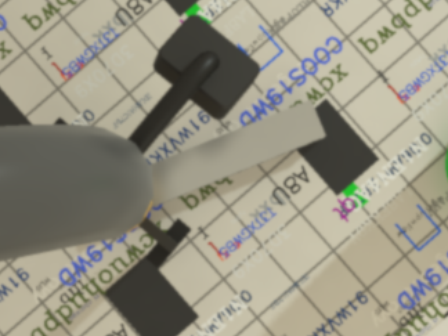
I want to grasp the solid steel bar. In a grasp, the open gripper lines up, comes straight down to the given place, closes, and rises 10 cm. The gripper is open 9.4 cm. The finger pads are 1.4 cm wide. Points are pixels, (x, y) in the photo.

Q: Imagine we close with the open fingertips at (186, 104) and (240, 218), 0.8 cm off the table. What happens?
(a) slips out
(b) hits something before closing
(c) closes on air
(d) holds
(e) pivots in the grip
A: d
